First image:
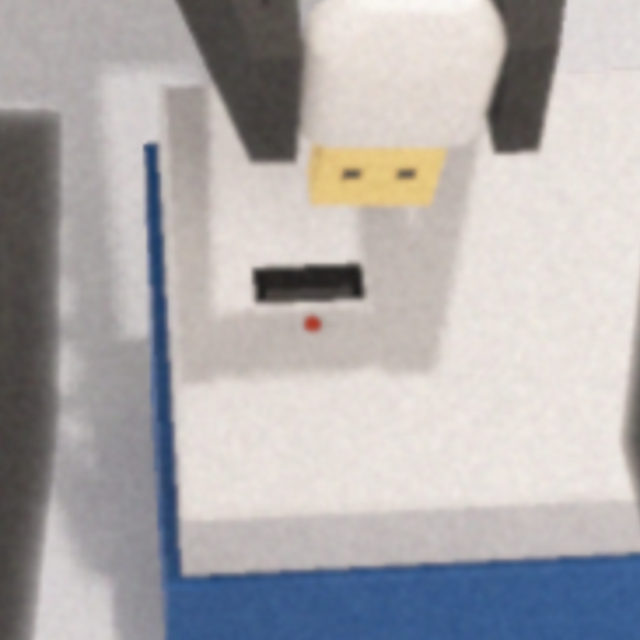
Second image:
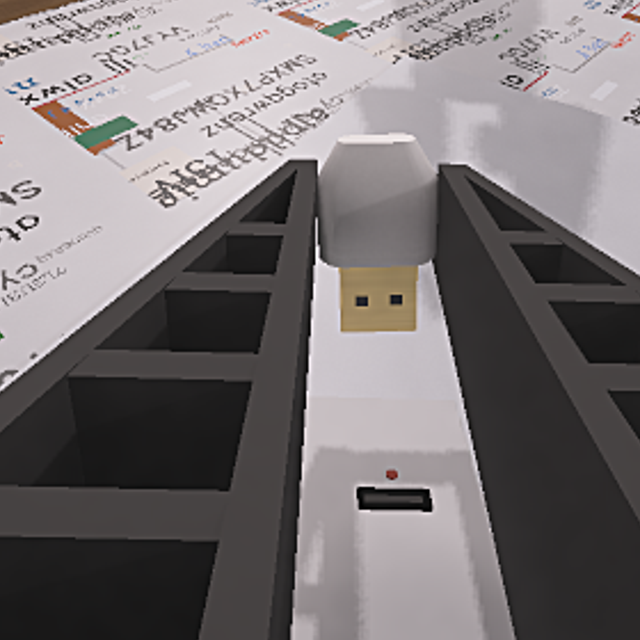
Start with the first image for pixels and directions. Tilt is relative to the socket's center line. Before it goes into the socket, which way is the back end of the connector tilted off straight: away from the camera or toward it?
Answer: The back end is tilted 2° away from the camera.
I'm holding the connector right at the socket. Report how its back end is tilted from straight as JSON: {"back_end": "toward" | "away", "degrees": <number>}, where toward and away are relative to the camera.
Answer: {"back_end": "away", "degrees": 2}
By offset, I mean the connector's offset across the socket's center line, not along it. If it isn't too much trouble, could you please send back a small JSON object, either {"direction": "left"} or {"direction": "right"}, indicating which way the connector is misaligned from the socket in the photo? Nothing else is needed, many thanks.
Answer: {"direction": "right"}
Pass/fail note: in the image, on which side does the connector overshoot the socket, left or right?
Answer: Right
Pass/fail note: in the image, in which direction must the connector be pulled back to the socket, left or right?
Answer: Left
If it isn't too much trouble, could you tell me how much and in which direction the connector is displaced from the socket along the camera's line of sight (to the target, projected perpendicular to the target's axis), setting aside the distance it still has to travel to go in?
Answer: 5.2 mm toward the camera
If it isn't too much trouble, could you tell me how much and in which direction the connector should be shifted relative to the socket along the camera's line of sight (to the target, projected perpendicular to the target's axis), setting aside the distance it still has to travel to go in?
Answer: 5.2 mm away from the camera
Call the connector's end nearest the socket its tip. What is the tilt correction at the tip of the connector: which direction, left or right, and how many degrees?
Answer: Right, 3°
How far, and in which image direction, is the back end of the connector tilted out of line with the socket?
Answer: 3° to the right
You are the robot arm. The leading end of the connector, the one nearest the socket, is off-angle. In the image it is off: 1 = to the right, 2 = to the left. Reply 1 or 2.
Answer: 2
